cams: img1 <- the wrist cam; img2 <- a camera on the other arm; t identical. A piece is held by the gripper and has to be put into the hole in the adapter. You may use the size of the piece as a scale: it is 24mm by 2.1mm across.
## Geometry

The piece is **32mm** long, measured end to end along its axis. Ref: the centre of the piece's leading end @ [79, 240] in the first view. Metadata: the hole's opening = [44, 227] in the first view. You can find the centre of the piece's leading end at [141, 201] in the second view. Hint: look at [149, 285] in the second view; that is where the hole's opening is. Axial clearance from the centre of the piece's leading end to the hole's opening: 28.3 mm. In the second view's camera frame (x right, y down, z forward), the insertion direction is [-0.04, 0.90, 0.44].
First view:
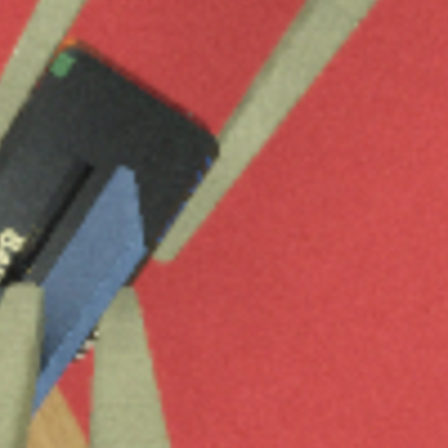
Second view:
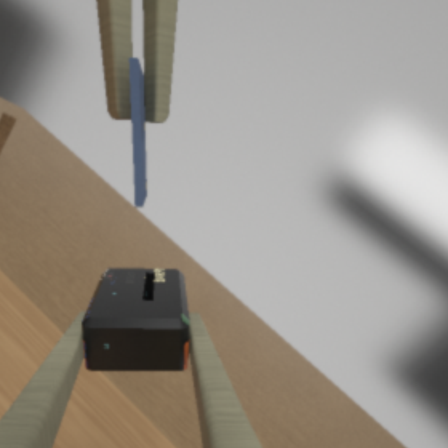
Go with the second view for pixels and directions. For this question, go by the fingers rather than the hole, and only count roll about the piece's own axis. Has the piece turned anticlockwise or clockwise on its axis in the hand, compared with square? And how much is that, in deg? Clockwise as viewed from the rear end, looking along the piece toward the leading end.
Clockwise, 32 deg
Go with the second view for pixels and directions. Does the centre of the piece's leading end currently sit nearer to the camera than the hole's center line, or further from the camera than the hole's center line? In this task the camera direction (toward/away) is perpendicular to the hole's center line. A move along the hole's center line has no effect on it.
Nearer
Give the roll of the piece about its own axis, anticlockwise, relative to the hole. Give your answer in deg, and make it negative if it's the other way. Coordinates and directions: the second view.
0
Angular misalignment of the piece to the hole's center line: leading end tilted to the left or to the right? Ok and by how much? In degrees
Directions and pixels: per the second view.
Right, 1 deg
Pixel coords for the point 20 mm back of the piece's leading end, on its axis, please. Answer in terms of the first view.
[78, 295]
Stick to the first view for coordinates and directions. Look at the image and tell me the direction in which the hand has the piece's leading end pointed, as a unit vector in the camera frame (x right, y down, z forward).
[-0.11, -0.38, 0.92]
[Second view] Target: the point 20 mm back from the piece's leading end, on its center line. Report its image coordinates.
[139, 121]
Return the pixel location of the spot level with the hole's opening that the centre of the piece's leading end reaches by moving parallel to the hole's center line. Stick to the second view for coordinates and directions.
[142, 294]
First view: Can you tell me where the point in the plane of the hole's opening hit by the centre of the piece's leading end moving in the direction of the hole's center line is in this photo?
[80, 191]
